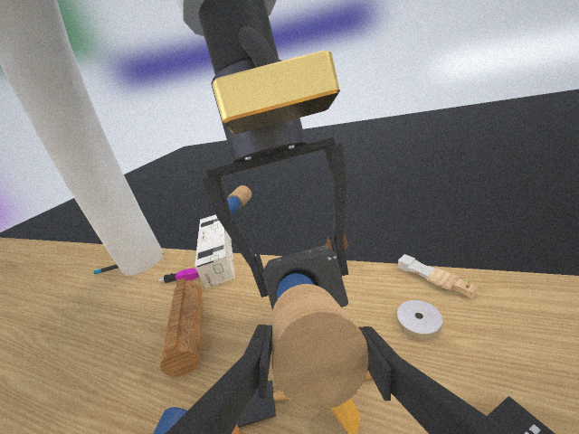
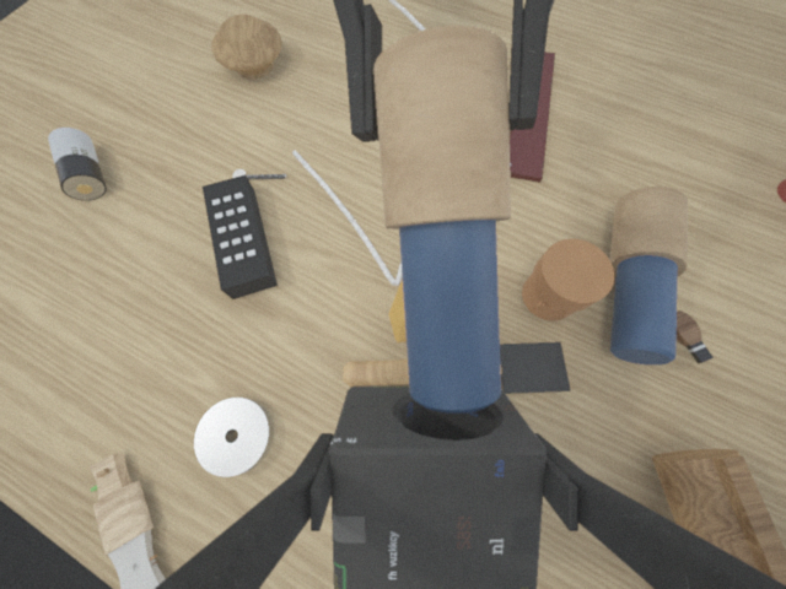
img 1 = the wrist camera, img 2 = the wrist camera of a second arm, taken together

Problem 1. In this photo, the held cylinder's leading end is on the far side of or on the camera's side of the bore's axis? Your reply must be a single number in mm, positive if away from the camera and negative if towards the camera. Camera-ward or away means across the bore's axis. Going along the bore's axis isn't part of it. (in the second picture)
-0.3

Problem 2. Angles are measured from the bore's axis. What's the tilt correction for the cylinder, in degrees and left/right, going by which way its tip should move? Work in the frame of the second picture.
4° left

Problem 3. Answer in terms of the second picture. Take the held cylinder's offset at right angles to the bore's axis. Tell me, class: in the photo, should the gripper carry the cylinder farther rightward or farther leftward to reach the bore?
It should carry it farther leftward.
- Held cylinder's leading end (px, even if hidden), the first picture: (296, 292)
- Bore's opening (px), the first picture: (299, 290)
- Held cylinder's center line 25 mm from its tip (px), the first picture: (299, 301)
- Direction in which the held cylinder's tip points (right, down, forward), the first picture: [-0.07, 0.03, 1.00]
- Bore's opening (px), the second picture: (446, 410)
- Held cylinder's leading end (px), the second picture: (454, 394)
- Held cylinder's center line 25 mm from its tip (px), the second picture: (451, 325)
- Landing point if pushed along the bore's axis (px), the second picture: (454, 411)
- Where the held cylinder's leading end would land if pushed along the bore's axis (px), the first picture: (295, 290)

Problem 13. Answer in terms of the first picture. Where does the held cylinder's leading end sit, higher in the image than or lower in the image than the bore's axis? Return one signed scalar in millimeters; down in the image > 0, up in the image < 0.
0.0
